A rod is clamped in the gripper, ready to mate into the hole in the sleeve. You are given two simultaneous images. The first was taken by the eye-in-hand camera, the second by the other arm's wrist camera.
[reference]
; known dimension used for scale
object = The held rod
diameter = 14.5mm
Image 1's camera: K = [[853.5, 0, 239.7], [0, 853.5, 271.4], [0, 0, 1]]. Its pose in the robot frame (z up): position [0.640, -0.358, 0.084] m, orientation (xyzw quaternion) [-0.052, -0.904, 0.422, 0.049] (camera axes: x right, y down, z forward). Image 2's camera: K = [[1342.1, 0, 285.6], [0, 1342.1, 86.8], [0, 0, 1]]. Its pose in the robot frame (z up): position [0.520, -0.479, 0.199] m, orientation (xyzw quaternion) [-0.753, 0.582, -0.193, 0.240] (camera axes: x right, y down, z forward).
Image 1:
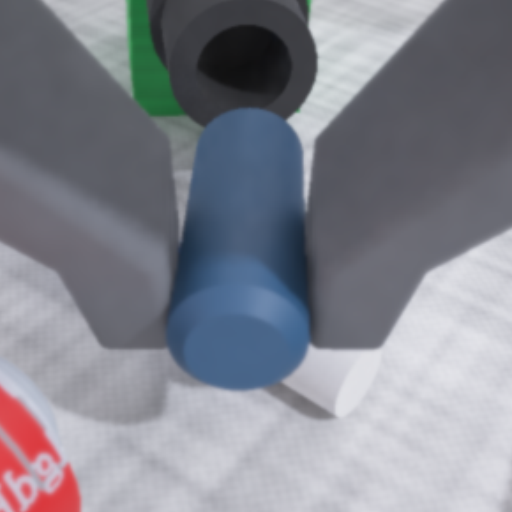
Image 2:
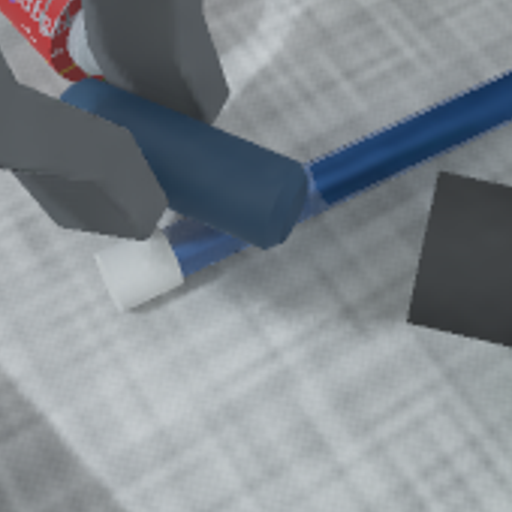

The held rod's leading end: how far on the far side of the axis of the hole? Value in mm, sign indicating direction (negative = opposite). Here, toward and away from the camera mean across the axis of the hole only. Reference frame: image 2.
2.4

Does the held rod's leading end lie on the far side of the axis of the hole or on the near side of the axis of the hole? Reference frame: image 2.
far side

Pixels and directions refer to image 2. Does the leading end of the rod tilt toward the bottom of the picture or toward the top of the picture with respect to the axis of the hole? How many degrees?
10° down

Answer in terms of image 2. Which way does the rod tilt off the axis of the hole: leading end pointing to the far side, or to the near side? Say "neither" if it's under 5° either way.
neither

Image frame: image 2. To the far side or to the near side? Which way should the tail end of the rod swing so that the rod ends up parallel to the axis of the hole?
near side

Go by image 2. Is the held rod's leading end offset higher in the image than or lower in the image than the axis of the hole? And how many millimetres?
0.9 mm higher
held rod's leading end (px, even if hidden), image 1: (250, 149)
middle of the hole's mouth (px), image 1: (244, 70)
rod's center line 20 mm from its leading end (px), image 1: (244, 234)
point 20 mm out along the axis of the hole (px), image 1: (264, 138)
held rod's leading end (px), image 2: (294, 211)
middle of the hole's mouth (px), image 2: (423, 246)
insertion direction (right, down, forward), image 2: [0.97, 0.21, -0.14]
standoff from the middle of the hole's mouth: 20.1 mm
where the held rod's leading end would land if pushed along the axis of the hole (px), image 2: (424, 240)
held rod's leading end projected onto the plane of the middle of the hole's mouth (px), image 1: (231, 80)

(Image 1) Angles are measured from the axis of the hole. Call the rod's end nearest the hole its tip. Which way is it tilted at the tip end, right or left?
right

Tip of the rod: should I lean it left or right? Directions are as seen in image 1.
Left.

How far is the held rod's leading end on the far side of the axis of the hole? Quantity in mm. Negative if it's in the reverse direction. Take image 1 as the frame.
1.0
